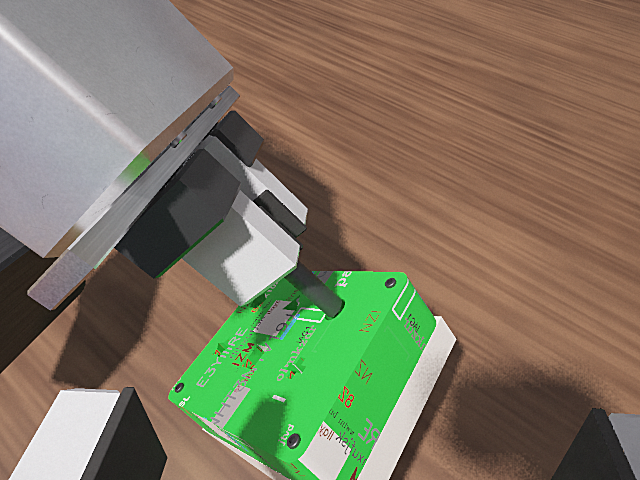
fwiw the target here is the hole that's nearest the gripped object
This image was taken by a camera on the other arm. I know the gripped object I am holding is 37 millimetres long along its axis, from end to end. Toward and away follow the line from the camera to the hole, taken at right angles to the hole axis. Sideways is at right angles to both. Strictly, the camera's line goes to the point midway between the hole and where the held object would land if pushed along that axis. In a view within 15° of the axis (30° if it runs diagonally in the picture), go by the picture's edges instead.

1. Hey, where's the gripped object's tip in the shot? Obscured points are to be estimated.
(335,308)
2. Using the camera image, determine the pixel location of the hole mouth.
(335,309)
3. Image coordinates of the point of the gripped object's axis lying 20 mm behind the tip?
(295,272)
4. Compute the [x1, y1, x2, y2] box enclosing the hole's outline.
[324, 298, 345, 320]
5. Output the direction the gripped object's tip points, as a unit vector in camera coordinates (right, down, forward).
[0.68, 0.65, 0.34]
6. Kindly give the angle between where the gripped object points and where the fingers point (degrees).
0 degrees
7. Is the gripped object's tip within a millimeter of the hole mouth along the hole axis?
Yes
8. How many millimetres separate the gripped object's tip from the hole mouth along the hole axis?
1 mm
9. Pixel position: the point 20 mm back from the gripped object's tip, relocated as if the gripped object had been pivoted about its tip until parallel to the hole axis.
(303,268)
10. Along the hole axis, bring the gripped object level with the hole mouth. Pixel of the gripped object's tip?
(336,309)
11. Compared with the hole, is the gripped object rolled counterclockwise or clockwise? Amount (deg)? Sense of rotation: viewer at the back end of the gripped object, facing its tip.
Counterclockwise, 35 degrees
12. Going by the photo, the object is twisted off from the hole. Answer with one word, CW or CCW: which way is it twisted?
CCW
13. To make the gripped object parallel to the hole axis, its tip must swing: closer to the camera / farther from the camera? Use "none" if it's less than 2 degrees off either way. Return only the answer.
Farther
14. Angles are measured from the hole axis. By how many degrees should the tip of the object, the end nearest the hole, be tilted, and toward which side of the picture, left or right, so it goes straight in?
8° to the left
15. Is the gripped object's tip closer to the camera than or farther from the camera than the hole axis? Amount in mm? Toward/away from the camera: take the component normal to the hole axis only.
Closer, 1 mm
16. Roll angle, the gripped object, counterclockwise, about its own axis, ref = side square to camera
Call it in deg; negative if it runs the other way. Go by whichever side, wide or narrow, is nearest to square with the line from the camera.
-31
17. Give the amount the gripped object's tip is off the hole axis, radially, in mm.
1 mm
